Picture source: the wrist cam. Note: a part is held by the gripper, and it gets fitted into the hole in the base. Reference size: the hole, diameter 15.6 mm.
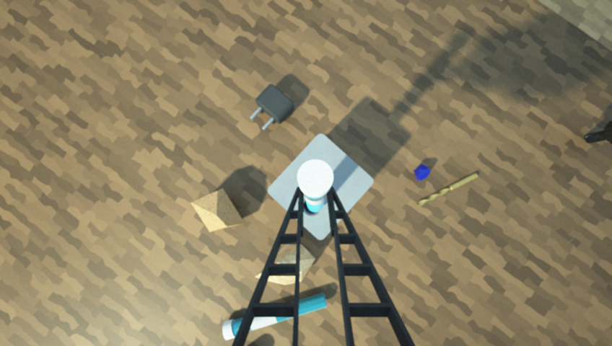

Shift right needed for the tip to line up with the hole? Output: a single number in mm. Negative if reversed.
-3.0
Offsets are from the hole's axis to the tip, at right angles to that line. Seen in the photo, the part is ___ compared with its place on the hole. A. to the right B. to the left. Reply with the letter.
A
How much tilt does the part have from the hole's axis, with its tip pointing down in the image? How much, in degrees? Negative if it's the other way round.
9
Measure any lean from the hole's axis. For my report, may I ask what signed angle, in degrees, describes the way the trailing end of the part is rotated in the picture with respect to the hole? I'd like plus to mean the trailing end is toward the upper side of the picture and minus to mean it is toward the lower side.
+9°
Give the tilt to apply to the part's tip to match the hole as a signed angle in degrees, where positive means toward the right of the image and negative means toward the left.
-2°
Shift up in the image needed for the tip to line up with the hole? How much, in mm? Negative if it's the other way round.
-1.8
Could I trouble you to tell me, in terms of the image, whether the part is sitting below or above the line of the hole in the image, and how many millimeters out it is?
Above, 1.8 mm
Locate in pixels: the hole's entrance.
(311, 205)
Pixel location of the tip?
(315, 204)
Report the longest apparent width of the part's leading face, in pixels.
14 px
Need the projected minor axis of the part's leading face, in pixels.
14 px
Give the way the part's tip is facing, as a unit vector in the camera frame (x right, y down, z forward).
[0.03, 0.24, 0.97]
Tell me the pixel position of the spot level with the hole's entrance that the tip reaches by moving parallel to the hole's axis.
(315, 203)
